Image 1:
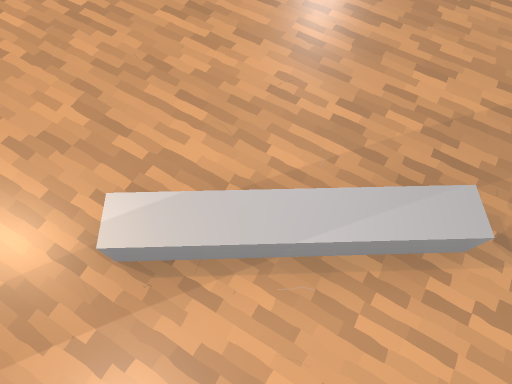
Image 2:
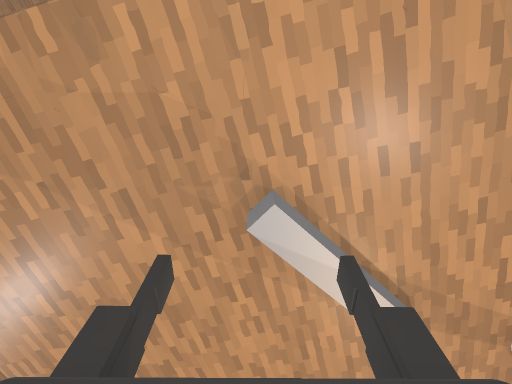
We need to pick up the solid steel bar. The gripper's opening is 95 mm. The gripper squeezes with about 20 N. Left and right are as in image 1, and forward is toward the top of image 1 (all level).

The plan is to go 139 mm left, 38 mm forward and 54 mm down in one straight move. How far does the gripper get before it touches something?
All the way
